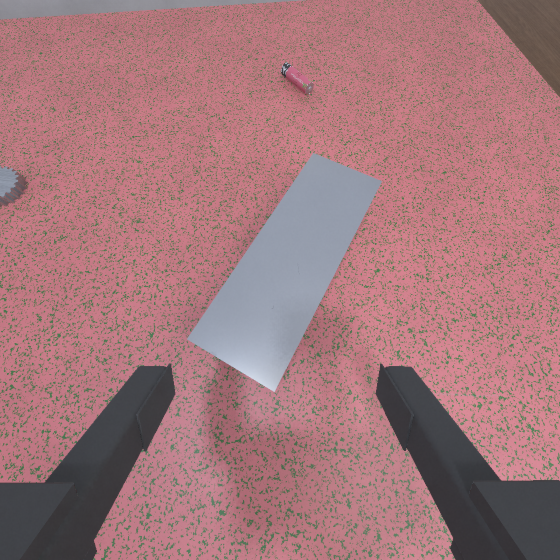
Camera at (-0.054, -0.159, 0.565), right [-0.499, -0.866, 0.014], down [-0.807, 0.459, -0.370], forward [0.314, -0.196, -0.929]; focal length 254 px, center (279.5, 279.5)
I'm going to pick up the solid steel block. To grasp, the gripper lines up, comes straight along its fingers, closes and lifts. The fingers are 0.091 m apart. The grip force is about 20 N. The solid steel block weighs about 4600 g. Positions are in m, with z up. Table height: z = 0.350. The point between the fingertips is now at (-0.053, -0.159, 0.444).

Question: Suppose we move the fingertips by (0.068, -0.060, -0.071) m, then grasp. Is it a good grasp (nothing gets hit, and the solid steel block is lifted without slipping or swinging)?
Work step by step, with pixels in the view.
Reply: Open fingertips: (243, 264) and (352, 265)
Their height above the table: 0.023 m
Way in: a finger hits the solid steel block at (235, 292).
Answer: No

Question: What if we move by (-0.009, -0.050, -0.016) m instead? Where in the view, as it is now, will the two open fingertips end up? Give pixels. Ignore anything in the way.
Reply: (281, 344) and (452, 344)

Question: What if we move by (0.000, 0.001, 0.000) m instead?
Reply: (170, 380) and (375, 380)

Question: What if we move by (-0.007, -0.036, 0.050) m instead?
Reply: (237, 332) and (559, 333)
